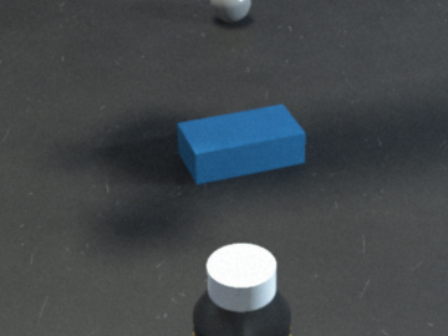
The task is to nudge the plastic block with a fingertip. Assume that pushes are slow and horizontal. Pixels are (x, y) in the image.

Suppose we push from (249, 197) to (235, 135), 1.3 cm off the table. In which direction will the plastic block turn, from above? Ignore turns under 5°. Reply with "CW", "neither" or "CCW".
CW
